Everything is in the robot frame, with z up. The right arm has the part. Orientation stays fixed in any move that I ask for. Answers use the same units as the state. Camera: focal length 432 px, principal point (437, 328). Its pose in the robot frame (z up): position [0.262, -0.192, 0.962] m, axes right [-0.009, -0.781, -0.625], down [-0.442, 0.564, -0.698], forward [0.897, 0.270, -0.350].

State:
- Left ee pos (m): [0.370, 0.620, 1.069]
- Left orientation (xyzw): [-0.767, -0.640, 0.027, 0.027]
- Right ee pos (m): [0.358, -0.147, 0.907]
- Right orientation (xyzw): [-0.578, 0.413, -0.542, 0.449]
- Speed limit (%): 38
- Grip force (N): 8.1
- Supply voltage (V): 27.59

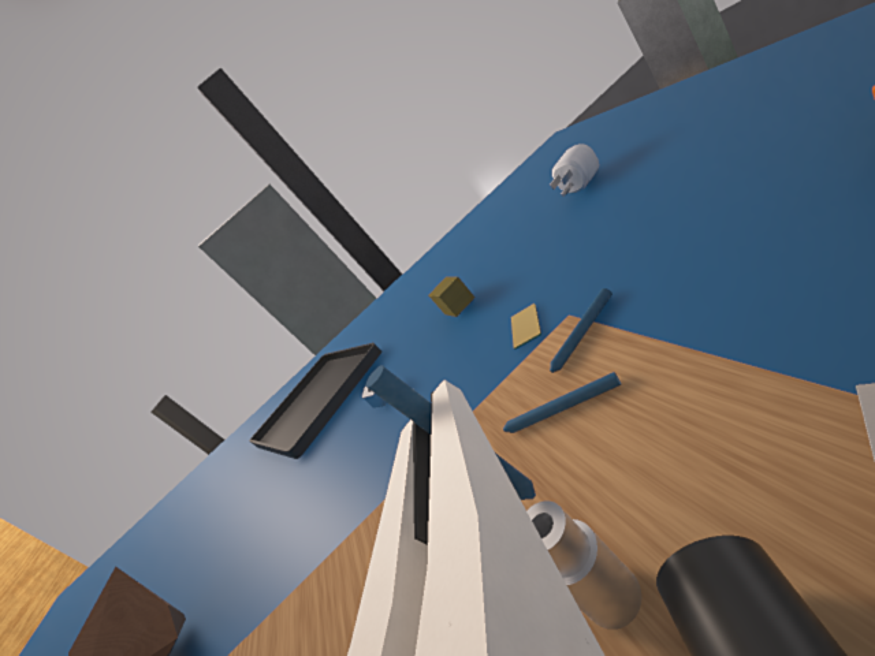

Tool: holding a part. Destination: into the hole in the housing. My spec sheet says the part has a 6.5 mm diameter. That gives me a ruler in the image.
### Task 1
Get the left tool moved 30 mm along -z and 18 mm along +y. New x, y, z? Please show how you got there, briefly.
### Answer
Now at [0.370, 0.620, 1.069]
Move by [0.000, 0.018, -0.030]
x: 0.370 + 0.000 = 0.370
y: 0.620 + 0.018 = 0.638
z: 1.069 - 0.030 = 1.039
Final answer: [0.370, 0.638, 1.039]
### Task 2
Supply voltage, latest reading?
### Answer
27.59 V
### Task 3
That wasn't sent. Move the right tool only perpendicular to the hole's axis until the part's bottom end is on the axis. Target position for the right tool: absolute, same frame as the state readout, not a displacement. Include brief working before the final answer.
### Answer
Now at [0.358, -0.147, 0.907]
Move by [-0.009, 0.000, 0.000]
x: 0.358 - 0.009 = 0.349
y: -0.147 + 0.000 = -0.147
z: 0.907 + 0.000 = 0.907
Final answer: [0.349, -0.147, 0.907]
